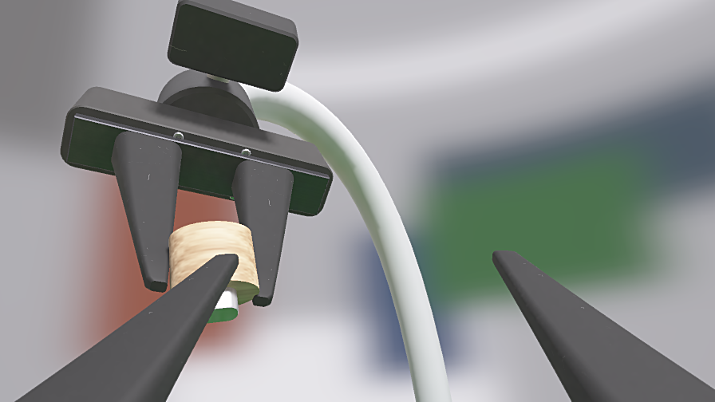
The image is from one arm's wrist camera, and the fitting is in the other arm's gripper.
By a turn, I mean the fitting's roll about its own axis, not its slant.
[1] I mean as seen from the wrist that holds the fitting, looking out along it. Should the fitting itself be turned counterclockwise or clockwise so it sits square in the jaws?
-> counterclockwise

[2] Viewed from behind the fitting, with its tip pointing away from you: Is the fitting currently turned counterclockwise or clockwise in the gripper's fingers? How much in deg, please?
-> clockwise, 13°
